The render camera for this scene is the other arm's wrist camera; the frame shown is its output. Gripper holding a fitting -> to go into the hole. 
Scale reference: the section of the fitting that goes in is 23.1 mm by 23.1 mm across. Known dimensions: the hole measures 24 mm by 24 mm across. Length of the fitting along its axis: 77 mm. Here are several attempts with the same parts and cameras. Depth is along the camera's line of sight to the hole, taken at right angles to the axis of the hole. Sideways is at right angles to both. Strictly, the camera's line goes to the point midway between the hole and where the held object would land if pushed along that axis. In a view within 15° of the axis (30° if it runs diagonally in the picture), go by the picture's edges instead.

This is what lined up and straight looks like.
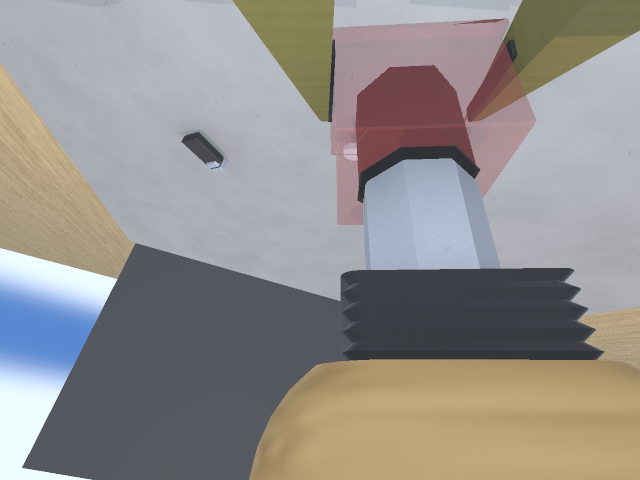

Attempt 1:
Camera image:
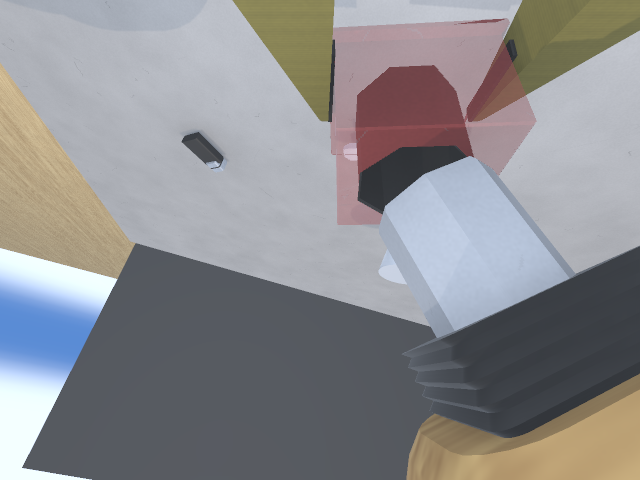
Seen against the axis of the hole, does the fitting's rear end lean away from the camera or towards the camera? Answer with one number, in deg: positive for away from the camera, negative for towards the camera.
11
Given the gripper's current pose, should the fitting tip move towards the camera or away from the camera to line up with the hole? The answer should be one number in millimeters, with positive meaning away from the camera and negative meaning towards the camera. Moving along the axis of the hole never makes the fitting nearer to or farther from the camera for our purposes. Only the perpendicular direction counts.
3.6
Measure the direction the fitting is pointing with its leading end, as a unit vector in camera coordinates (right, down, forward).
[-0.39, -0.84, 0.38]

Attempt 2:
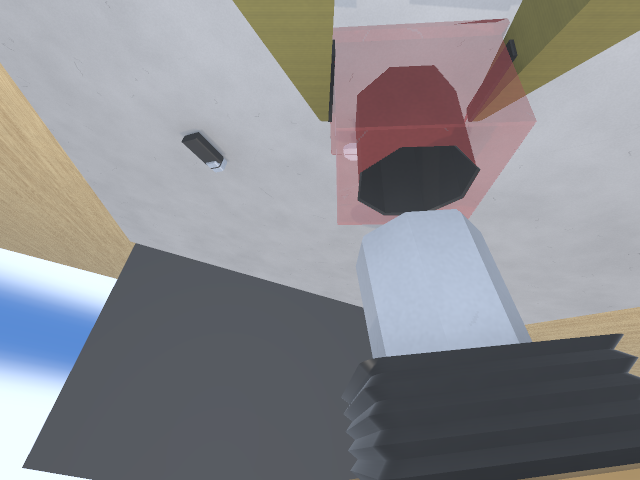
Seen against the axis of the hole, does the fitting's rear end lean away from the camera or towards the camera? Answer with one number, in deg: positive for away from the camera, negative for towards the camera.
-5
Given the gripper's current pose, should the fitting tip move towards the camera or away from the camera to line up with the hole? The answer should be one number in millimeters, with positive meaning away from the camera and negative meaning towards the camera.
1.3
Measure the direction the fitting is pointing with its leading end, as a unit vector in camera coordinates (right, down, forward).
[-0.10, -0.83, 0.56]

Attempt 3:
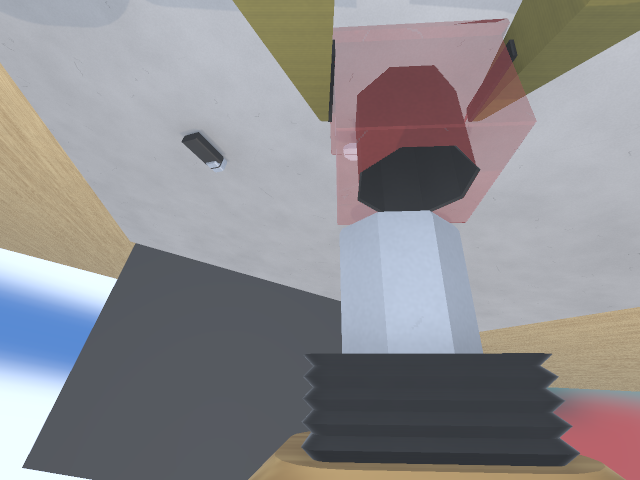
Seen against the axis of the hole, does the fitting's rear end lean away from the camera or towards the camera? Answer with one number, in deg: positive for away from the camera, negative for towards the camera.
3
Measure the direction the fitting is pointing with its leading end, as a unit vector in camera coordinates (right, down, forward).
[0.00, -0.91, 0.41]
